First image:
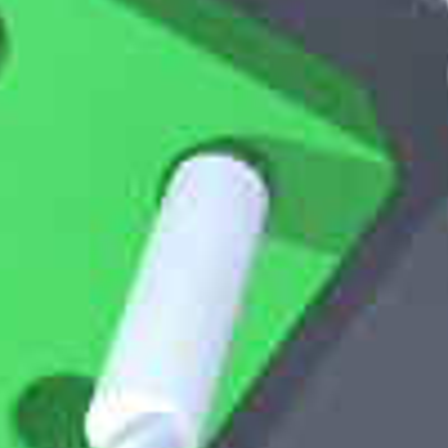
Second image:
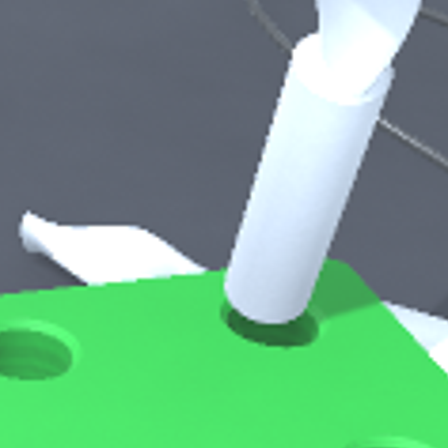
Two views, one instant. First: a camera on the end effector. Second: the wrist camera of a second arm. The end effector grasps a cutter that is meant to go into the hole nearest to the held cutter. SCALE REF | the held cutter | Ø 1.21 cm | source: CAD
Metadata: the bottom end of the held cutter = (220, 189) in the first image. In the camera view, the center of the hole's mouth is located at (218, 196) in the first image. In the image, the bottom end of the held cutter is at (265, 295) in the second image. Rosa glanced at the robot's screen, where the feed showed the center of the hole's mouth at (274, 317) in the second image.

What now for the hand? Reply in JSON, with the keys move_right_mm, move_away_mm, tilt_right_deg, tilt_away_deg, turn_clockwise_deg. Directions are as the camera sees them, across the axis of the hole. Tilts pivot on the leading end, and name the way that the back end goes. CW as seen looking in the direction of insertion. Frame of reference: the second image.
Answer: {"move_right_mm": 1.9, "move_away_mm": -0.9, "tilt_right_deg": -5, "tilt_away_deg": 20, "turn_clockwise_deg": 0}
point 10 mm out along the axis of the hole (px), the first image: (224, 229)
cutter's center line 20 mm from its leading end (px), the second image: (297, 199)
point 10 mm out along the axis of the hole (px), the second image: (286, 256)
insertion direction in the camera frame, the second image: [-0.07, 0.76, 0.65]
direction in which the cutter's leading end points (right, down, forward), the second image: [-0.09, 0.48, 0.87]
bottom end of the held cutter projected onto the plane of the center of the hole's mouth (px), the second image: (261, 312)
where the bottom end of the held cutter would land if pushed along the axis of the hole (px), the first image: (218, 180)
